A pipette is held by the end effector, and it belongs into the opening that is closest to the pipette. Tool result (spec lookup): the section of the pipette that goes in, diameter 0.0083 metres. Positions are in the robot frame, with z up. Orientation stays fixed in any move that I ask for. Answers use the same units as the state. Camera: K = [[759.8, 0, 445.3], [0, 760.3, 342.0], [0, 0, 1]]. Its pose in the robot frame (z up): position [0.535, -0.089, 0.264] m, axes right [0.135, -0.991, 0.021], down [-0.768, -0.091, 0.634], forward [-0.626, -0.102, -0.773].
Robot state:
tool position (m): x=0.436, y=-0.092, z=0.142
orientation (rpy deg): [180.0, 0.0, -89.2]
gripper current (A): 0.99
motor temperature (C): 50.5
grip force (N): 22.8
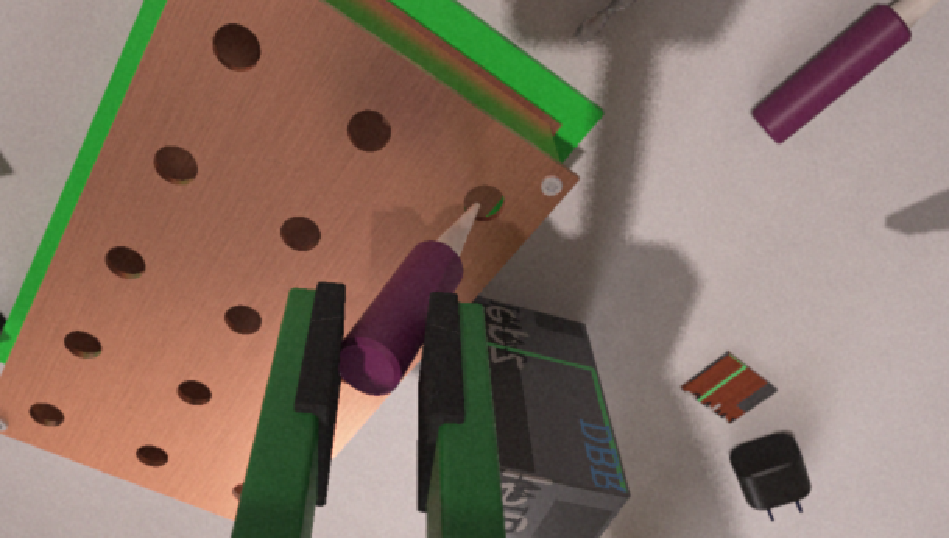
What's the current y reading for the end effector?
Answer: -0.092 m
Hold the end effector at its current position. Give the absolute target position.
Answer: x=0.436, y=-0.092, z=0.142
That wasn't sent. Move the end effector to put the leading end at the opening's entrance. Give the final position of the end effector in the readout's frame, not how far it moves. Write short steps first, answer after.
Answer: Now at x=0.436, y=-0.092, z=0.142
Move by x=0.000, y=-0.002, z=-0.001
x: 0.436 + 0.000 = 0.436
y: -0.092 - 0.002 = -0.094
z: 0.142 - 0.001 = 0.141
Answer: x=0.436, y=-0.094, z=0.141
